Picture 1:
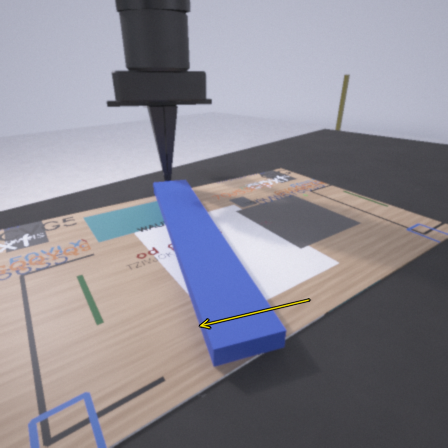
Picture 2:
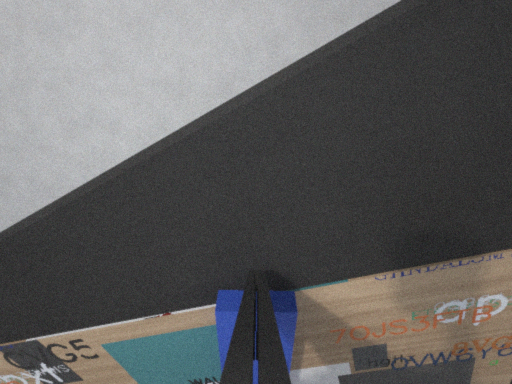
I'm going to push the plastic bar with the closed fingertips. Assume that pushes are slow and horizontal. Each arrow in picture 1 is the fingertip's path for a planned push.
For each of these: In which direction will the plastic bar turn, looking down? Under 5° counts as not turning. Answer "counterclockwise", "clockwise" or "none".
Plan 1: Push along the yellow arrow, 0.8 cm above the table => clockwise
